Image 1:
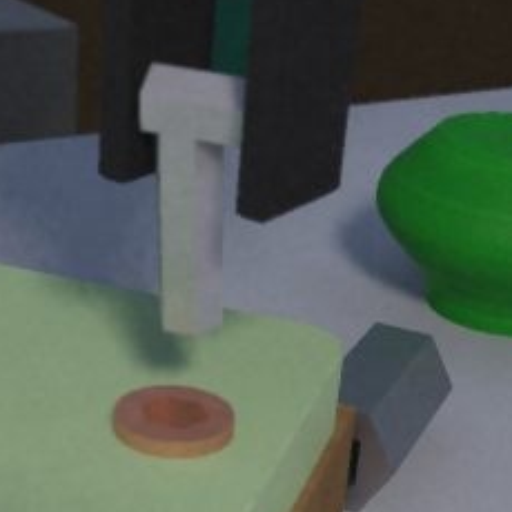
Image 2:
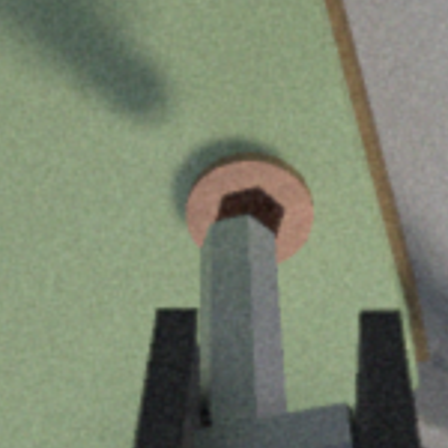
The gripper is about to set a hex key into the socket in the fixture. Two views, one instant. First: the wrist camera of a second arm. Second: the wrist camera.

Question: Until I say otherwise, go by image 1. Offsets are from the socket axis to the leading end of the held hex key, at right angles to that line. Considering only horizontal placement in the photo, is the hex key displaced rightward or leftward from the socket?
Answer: It's displaced rightward.

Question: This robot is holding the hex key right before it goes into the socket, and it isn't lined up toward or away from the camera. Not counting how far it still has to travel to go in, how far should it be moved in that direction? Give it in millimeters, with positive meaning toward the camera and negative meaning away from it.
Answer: +4.3 mm

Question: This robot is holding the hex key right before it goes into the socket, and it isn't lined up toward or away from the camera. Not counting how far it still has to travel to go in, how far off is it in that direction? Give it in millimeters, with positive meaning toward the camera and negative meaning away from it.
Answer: -4.3 mm

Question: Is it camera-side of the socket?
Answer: No.

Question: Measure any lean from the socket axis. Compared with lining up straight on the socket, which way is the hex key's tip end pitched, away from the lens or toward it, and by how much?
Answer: Away from the lens, 11°

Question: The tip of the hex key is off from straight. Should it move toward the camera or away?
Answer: toward

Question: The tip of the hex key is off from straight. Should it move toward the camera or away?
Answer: toward

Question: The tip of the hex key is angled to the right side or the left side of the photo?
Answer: It is angled to the right side.

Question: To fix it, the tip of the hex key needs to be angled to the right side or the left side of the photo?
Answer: It needs to be angled to the left side.
